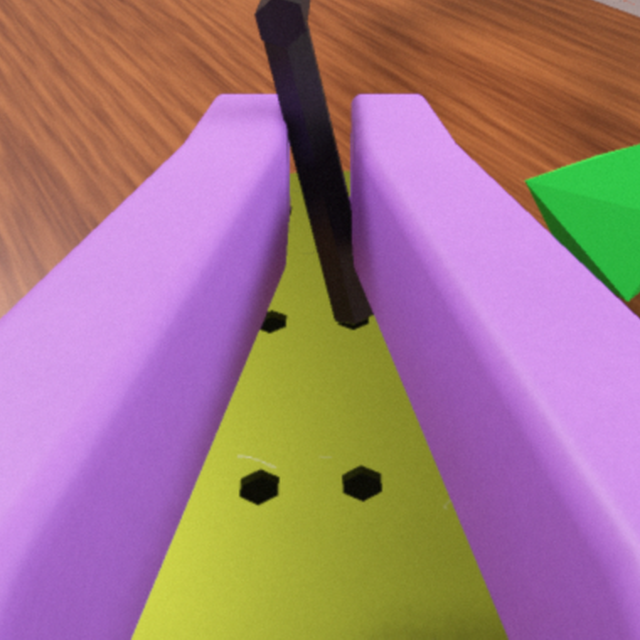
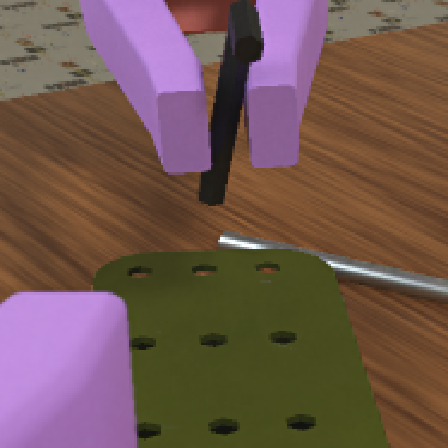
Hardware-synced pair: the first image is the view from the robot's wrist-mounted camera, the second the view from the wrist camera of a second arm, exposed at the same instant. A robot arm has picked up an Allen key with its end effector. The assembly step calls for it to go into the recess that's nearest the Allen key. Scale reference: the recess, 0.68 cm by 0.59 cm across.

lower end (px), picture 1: (355, 313)
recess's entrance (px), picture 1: (362, 483)
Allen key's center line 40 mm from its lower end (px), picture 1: (283, 21)
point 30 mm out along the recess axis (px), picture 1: (356, 325)
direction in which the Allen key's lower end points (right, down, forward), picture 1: [0.22, 0.92, 0.33]
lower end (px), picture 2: (210, 199)
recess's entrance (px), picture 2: (213, 340)
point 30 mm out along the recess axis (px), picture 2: (210, 212)
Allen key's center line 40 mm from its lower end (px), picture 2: (243, 22)
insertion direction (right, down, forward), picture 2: [-0.04, 0.89, 0.46]
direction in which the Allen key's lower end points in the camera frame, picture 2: [-0.24, 0.81, 0.54]
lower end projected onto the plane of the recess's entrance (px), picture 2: (213, 338)
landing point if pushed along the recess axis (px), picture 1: (361, 487)
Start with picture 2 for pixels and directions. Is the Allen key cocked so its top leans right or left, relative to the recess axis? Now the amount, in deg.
right, 10°
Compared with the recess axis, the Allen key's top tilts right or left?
right
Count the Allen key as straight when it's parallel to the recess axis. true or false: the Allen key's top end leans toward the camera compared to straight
true
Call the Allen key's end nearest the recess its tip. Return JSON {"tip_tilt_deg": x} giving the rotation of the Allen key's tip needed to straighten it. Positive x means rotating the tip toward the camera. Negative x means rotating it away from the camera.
{"tip_tilt_deg": 8}
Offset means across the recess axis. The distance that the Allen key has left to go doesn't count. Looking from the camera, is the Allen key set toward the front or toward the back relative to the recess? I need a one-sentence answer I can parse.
It is set toward the back.
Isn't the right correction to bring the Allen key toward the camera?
Yes
